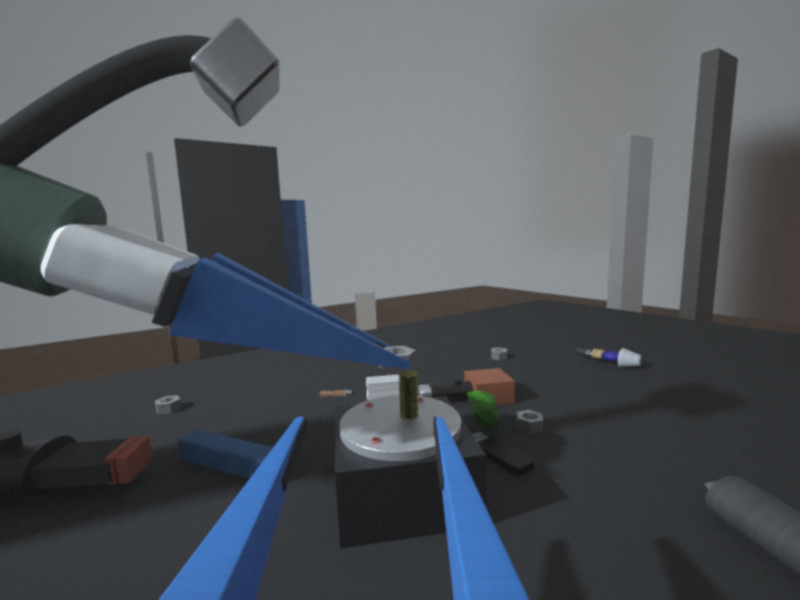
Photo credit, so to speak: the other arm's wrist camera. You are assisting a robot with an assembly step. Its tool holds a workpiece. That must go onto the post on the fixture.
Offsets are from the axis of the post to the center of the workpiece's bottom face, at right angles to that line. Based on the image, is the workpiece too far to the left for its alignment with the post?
Yes

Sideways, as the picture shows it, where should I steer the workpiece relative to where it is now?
Further right

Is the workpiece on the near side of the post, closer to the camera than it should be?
No
